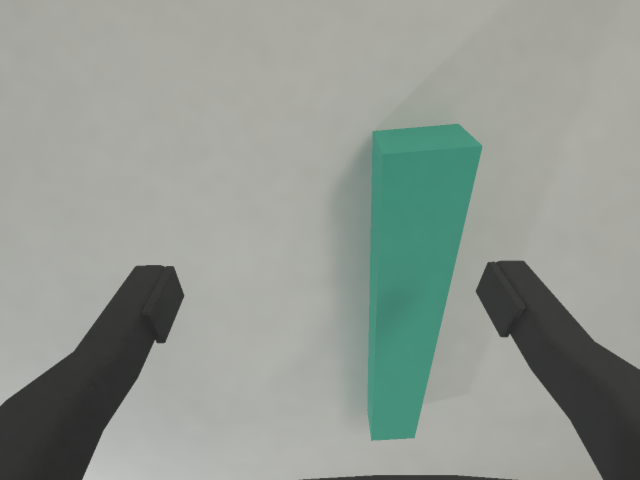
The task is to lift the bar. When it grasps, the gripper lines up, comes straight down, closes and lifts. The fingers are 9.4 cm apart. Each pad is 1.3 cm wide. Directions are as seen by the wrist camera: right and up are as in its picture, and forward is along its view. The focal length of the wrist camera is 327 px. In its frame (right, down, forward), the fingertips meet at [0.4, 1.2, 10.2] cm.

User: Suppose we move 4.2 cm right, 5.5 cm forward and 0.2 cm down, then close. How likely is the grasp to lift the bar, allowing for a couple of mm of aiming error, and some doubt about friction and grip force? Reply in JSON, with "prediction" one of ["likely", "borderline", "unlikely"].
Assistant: {"prediction": "likely"}
